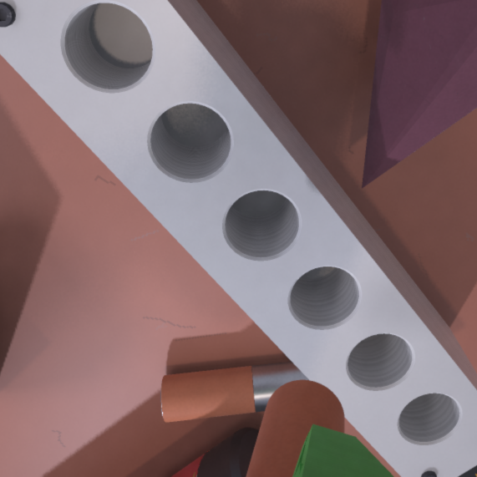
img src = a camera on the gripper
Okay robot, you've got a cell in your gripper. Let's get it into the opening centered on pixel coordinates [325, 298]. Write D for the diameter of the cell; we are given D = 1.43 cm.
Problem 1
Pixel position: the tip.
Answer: (304, 416)
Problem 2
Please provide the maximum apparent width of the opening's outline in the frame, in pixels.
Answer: 70 px
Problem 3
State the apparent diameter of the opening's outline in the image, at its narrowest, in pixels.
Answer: 59 px
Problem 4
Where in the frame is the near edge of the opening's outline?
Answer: (318, 268)
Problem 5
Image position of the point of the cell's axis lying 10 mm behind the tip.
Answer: (299, 448)
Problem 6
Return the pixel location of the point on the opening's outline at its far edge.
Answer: (331, 326)
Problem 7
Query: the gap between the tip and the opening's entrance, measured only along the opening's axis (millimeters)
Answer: 29.1 mm
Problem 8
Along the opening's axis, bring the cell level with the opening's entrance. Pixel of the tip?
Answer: (288, 320)
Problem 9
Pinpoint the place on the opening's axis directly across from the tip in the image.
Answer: (351, 389)
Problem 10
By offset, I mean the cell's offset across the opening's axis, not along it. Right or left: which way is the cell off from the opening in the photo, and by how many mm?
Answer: Left, 9.2 mm
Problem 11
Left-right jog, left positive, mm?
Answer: -9.2 mm
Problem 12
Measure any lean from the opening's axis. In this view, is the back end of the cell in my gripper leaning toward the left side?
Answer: Yes
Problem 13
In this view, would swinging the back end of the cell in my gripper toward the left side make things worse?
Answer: Yes
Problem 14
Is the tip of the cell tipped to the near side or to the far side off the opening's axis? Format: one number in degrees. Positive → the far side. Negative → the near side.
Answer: 17
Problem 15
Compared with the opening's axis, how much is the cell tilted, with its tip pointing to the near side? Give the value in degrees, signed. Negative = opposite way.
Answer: -17
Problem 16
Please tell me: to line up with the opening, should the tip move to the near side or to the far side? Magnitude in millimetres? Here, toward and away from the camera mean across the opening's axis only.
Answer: Near side, 3.6 mm
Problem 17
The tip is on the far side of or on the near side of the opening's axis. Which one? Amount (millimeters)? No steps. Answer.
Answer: Far side, 3.6 mm
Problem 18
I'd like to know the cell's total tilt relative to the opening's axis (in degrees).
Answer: 19°
